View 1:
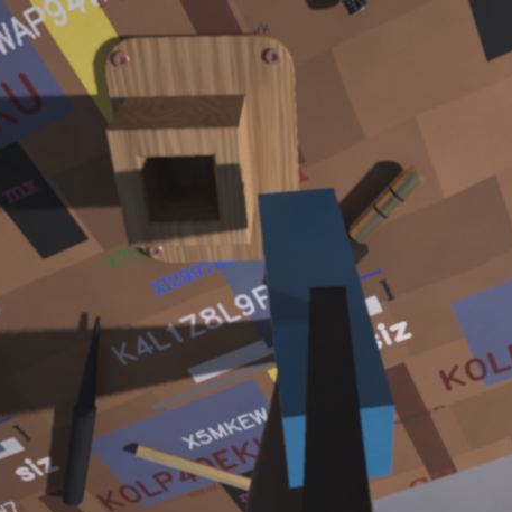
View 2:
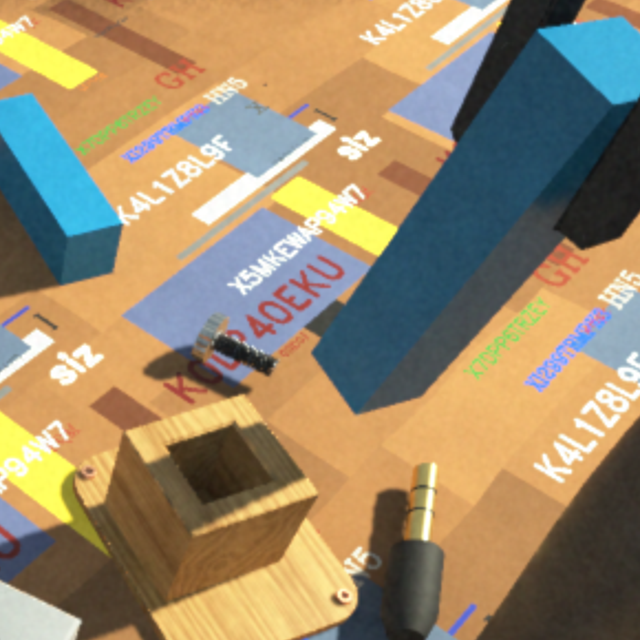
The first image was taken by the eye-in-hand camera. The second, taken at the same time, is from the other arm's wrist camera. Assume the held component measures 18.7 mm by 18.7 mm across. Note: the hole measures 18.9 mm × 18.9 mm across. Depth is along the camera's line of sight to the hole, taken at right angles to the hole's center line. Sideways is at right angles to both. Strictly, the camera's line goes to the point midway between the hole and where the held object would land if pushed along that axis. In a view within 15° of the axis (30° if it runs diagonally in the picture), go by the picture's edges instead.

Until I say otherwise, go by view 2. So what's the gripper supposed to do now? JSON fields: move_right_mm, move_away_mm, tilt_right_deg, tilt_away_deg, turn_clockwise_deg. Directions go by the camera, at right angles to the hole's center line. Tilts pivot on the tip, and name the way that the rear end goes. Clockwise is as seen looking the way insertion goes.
{"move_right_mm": -21.1, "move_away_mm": -23.1, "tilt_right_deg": -8, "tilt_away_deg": -1, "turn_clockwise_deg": 1}
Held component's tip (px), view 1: (297, 223)
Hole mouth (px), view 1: (181, 190)
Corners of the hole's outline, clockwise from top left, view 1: (139, 158), (212, 156), (220, 221), (151, 223)
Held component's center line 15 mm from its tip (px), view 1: (304, 257)
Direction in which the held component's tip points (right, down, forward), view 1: [-0.15, -0.65, 0.75]
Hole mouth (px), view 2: (219, 461)
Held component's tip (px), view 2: (365, 374)
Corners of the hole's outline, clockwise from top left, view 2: (165, 444), (233, 422), (274, 478), (204, 502)
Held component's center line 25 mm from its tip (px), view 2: (432, 291)
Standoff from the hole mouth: 18.3 mm
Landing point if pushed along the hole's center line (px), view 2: (335, 429)
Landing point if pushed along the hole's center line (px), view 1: (297, 193)
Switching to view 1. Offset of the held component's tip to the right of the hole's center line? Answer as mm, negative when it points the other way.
30.8
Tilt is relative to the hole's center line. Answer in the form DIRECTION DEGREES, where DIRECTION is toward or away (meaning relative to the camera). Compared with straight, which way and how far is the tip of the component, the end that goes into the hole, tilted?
toward 4.4
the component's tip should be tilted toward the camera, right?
no
